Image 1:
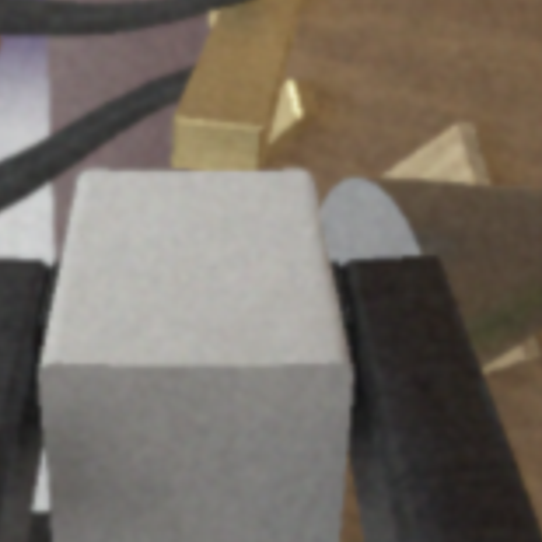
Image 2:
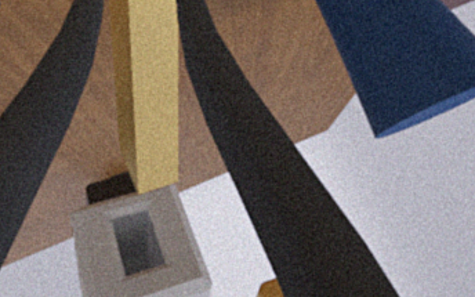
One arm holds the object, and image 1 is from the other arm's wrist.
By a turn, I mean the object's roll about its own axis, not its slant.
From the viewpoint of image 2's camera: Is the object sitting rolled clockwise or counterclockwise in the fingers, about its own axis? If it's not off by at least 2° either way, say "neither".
Counterclockwise
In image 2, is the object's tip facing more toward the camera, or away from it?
Away
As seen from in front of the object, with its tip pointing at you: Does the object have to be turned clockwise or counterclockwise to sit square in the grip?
Counterclockwise
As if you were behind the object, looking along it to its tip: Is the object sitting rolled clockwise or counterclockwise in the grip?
Counterclockwise
